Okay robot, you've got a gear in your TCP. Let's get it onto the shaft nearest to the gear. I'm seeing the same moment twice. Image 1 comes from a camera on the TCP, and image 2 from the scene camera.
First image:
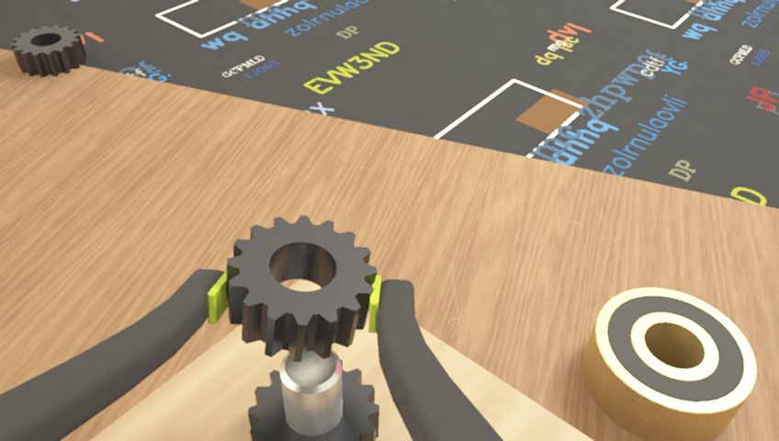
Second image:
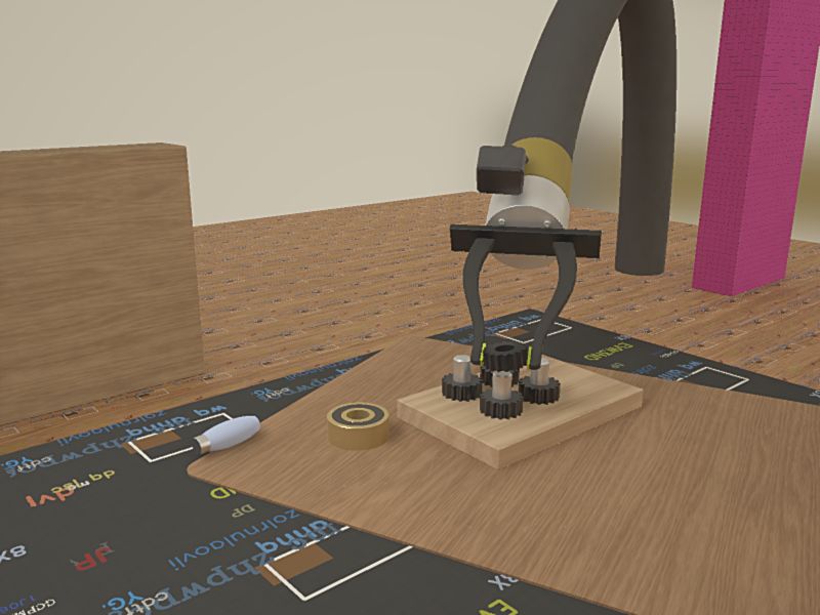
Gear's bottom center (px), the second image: (506, 364)
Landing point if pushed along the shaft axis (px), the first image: (301, 332)
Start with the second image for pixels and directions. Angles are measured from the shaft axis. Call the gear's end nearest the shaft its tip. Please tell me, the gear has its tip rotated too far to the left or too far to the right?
Too far to the right.
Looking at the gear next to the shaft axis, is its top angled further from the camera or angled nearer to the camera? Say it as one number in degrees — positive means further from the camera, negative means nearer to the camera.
1
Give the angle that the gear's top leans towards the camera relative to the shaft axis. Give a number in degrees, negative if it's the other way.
-1
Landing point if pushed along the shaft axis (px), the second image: (505, 377)
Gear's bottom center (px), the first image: (298, 303)
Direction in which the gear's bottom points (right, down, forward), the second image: [0.14, 0.95, 0.26]
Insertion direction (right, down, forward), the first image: [-0.03, 0.74, 0.67]
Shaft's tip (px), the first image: (310, 364)
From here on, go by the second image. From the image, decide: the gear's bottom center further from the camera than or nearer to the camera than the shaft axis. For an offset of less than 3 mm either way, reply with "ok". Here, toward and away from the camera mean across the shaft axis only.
Nearer
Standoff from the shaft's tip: 9 mm
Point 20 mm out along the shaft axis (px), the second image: (503, 344)
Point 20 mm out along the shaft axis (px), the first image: (305, 299)
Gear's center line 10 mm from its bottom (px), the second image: (504, 349)
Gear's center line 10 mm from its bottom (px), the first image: (302, 269)
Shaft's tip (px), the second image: (502, 372)
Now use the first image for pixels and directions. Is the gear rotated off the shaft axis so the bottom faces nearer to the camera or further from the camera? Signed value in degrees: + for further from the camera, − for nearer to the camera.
1
